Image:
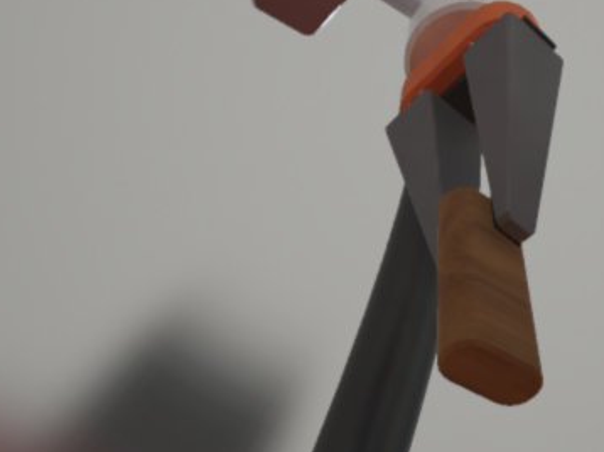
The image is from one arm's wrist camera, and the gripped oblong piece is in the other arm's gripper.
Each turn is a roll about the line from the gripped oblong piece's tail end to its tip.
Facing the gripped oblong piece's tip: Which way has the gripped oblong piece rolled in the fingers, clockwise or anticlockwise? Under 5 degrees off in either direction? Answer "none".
Anticlockwise
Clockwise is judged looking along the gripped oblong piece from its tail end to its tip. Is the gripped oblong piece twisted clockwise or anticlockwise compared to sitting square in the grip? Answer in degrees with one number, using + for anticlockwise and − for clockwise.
-7.4
